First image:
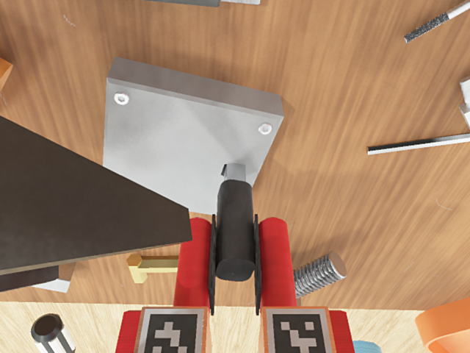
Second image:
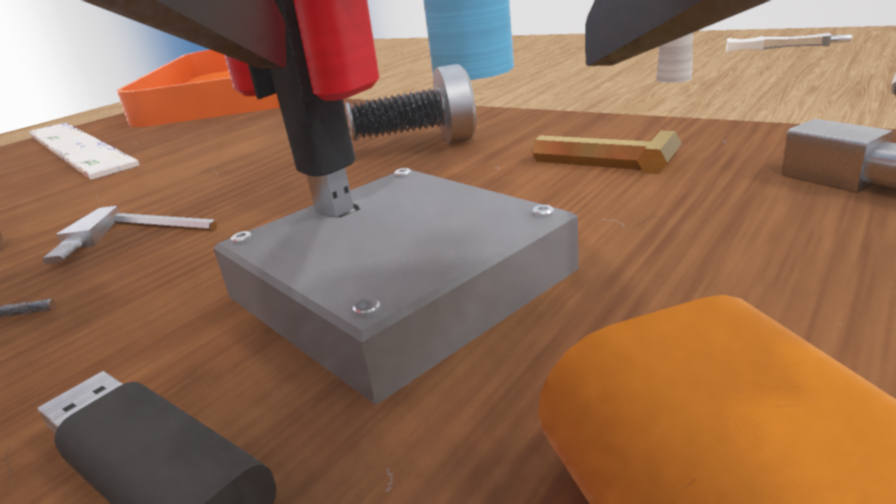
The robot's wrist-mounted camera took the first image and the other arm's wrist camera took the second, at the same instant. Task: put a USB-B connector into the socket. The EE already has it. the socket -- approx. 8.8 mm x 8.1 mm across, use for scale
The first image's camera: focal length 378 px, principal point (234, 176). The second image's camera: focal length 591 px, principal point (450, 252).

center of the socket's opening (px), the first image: (232, 171)
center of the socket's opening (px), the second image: (342, 210)
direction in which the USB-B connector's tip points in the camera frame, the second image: [0.12, 0.87, 0.48]
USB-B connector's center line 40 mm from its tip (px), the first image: (234, 252)
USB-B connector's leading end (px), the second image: (336, 209)
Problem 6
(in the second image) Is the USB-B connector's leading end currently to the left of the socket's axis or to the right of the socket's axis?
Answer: left
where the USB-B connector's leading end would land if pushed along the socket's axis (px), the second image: (337, 211)
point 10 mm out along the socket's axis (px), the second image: (334, 173)
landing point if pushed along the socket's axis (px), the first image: (234, 169)
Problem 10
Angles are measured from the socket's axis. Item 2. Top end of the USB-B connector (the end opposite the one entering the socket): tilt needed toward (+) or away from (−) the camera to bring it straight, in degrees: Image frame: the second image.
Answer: -1.8°
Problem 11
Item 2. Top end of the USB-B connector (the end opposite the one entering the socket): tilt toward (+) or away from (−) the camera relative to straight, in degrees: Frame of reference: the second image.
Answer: 1.8°
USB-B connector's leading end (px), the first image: (234, 170)
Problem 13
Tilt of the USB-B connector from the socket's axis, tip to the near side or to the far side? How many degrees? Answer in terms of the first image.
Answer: far side, 1.9°
